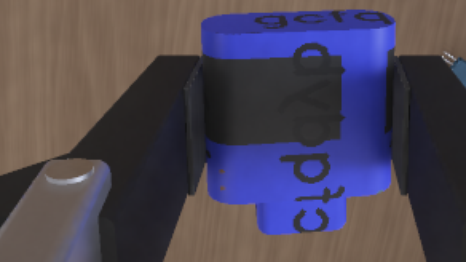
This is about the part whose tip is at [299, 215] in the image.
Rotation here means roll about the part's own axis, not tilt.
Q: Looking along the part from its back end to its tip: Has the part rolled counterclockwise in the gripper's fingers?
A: yes
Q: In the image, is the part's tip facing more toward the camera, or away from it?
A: away
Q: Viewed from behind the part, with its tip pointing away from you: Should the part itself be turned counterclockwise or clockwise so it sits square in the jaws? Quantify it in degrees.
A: clockwise, 8°
